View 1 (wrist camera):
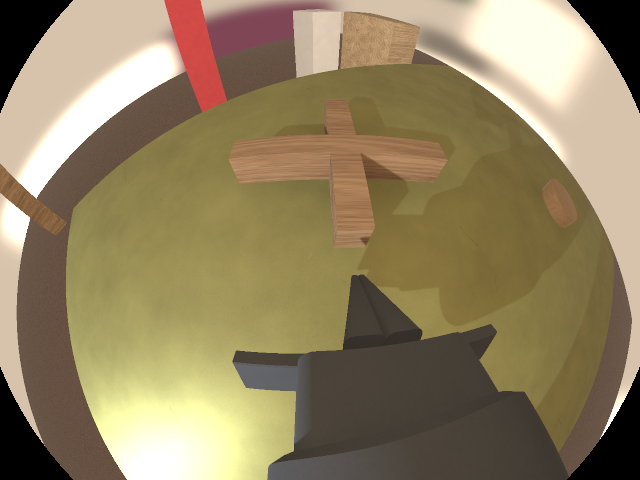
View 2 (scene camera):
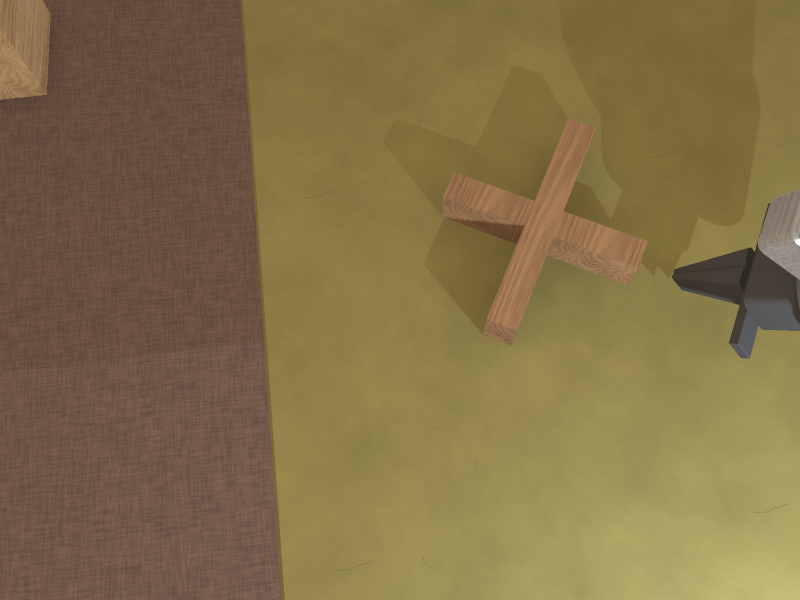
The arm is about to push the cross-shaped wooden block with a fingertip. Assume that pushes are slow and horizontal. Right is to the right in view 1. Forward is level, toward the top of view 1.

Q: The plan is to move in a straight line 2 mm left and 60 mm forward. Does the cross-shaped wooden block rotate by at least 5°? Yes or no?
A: No

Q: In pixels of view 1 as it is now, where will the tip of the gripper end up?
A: (347, 196)

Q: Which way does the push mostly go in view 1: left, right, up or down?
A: up

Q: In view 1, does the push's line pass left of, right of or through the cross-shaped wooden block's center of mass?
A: Through it

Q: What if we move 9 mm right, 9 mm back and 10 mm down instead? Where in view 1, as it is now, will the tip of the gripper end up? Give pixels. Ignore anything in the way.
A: (368, 304)

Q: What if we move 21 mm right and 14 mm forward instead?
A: (390, 262)

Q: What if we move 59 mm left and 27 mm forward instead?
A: (256, 241)

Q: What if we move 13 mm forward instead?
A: (355, 264)
